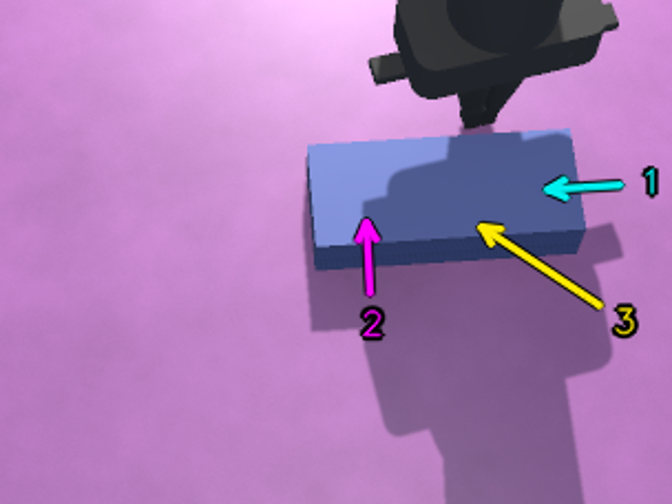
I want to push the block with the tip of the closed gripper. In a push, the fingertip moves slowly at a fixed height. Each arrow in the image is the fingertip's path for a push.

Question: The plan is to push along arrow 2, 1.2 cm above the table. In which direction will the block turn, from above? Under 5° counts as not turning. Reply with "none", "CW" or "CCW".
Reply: CW
